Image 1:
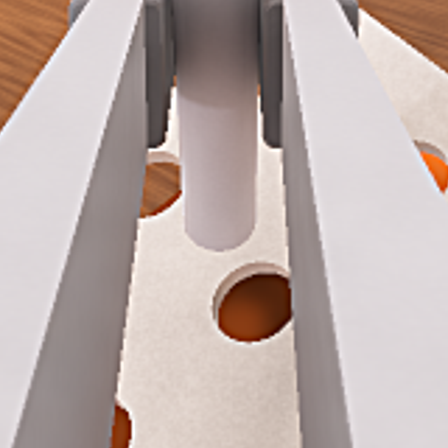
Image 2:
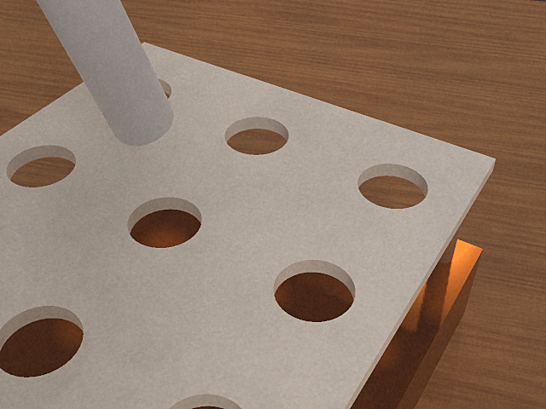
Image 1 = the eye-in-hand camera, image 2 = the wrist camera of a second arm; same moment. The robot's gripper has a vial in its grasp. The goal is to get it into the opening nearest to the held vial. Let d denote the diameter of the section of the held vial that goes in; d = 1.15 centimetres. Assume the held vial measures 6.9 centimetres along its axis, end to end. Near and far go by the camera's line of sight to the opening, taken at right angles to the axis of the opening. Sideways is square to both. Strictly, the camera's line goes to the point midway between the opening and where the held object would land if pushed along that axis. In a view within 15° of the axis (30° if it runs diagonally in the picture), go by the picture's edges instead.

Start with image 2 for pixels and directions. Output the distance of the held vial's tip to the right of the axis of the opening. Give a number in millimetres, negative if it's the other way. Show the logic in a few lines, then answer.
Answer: Bottom at [146, 126], opening at [164, 221]
Gap along the axis ≈ 24.3 mm
Pushed straight in, it lands at [160, 222]
Its miss has a component of 4.4 px to the left
Scale that way ≈ 4.89 px/mm
Offset = 4.4 / 4.89 = 0.9 mm
Answer: -0.9

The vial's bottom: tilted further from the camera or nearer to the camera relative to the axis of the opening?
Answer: Further
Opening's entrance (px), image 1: [254, 301]
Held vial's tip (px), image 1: [219, 223]
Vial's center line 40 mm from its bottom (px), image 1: [216, 57]
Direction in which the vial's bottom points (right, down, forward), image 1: [0.00, 0.69, 0.72]
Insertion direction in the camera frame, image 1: [0.28, 0.67, 0.69]
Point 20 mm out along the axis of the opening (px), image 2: [153, 144]
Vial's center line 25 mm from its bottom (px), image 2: [84, 10]
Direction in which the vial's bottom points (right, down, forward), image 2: [0.26, 0.65, 0.71]
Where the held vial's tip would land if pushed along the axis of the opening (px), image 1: [259, 300]
